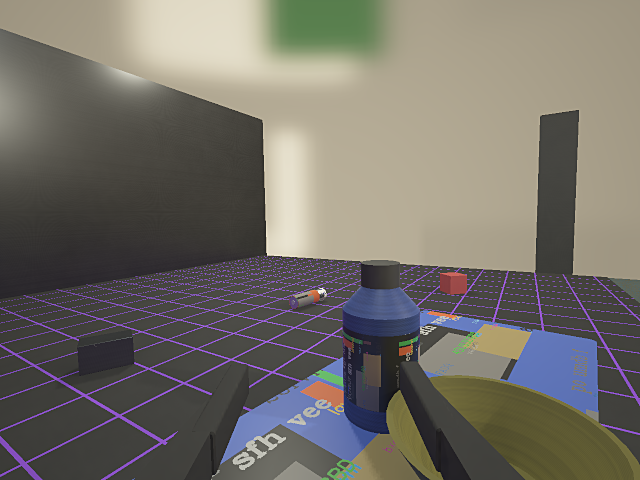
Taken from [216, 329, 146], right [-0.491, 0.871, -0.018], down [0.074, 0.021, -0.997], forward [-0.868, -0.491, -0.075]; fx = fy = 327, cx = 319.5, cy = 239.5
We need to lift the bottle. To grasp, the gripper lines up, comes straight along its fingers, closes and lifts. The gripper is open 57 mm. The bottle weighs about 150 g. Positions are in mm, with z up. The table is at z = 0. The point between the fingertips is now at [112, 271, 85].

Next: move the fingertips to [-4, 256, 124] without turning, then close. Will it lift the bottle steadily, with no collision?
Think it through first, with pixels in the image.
Open fingertips: [344, 246] and [426, 245]
Their height above the table: 124 mm
Way in: clear.
Between the pads: nothing. They close 8 mm to the side of it.
Answer: No

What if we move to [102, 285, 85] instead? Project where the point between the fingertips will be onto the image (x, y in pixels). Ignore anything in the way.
[370, 375]

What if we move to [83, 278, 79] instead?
[370, 367]

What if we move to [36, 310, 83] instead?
[461, 334]

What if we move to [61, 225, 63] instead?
[297, 357]

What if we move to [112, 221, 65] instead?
[229, 395]

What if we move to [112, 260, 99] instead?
[298, 337]

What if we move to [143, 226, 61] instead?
[178, 451]
